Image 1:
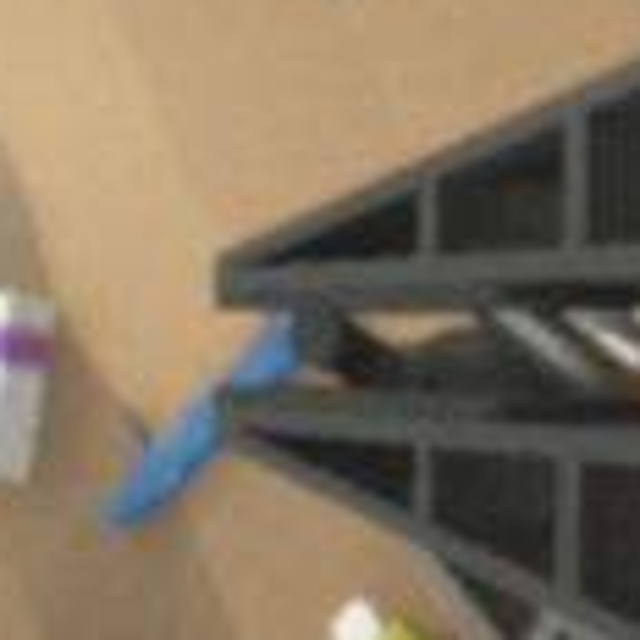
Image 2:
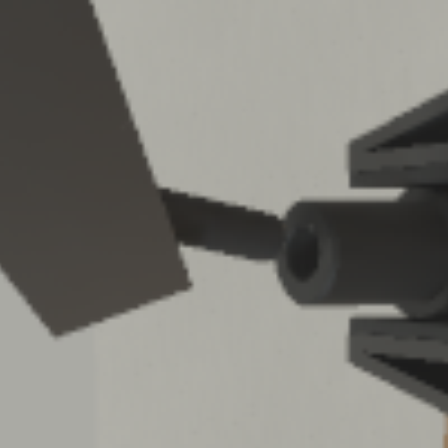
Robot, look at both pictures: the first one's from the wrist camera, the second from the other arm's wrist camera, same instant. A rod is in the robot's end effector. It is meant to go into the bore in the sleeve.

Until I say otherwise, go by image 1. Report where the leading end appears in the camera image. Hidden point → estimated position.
(400, 379)

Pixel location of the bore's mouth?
(412, 397)

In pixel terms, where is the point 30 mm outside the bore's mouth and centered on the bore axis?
(265, 403)

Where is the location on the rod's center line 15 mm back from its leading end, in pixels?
(359, 357)

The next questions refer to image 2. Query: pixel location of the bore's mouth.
(302, 252)

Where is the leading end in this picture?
(272, 239)

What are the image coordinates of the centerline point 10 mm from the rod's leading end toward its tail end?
(178, 217)

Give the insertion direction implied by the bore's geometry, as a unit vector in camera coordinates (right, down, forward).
[0.91, -0.01, 0.42]

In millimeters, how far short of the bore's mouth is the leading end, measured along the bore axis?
2.4 mm

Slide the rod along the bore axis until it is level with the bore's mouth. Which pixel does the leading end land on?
(295, 239)

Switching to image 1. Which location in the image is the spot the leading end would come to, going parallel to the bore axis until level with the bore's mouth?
(410, 378)

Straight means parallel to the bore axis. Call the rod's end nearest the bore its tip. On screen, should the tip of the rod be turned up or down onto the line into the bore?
up

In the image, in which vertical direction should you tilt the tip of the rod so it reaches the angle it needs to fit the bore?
Up

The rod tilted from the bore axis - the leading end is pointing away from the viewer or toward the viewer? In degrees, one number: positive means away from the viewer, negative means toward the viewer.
9

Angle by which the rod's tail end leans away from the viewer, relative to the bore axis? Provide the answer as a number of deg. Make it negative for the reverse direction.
-9

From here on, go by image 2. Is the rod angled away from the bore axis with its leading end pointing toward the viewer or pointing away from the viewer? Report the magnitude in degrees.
away, 3°
